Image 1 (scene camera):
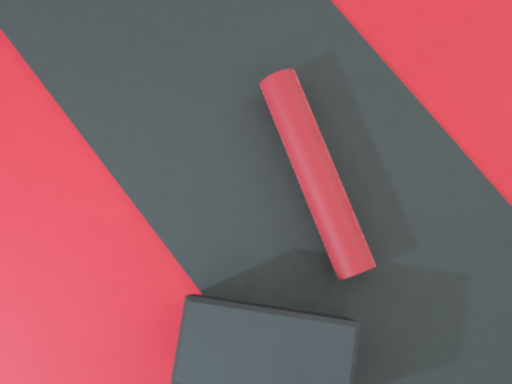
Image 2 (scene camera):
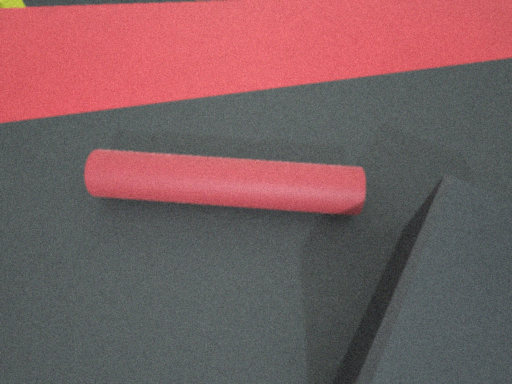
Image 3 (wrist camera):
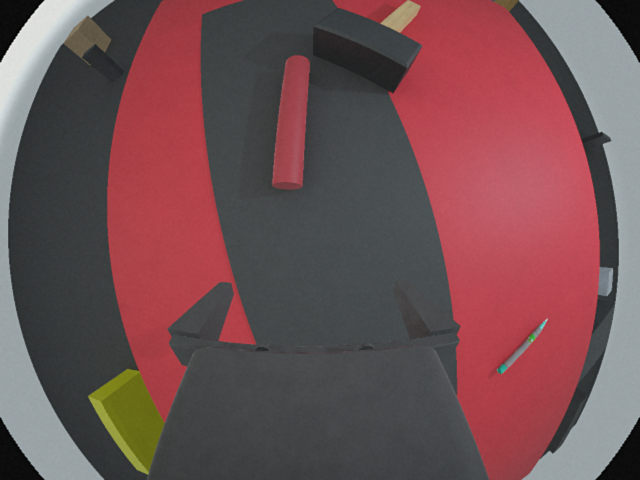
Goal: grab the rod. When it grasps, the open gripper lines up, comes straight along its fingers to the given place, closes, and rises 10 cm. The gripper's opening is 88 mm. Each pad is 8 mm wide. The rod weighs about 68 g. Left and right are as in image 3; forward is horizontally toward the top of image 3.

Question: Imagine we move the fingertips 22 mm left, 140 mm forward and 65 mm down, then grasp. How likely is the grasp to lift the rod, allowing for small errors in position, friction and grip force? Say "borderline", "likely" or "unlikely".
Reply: borderline
